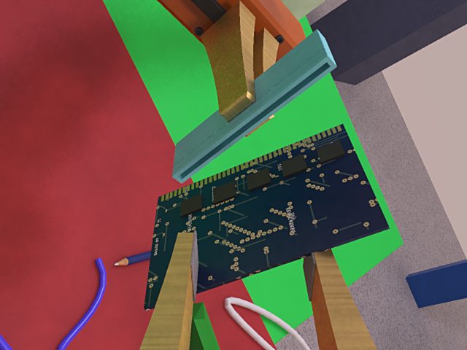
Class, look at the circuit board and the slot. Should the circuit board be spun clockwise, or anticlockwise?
anticlockwise

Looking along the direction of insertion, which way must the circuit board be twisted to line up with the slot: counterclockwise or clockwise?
counterclockwise

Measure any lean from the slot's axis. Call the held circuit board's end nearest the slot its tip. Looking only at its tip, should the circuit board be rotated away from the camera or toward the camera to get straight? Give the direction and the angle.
Toward the camera, 3°

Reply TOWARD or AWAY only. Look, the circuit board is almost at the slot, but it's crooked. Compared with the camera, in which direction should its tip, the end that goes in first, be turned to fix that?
TOWARD

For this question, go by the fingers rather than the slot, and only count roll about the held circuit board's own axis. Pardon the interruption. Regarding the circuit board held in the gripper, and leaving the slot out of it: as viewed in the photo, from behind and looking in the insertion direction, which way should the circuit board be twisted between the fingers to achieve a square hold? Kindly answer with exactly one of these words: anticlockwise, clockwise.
clockwise

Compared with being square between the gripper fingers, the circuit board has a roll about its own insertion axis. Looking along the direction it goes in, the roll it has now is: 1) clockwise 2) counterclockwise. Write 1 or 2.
2

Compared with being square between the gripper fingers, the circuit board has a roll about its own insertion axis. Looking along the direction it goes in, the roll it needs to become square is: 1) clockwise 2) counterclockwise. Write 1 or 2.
1

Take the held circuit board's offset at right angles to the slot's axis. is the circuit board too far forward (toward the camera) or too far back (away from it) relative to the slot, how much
too far back, 8 mm

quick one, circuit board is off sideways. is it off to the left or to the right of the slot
to the left
